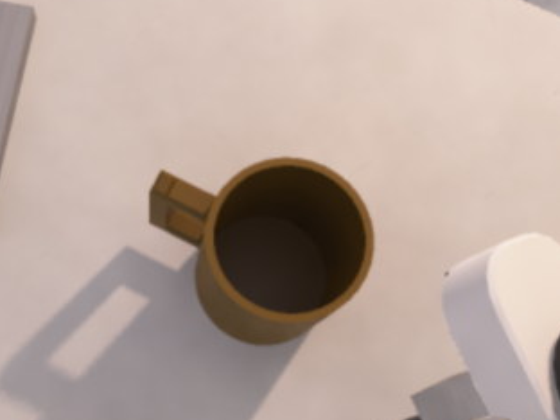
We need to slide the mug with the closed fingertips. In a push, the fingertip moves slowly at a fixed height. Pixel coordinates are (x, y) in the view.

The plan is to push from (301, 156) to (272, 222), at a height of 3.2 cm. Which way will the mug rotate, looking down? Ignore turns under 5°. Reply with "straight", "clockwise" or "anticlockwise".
straight
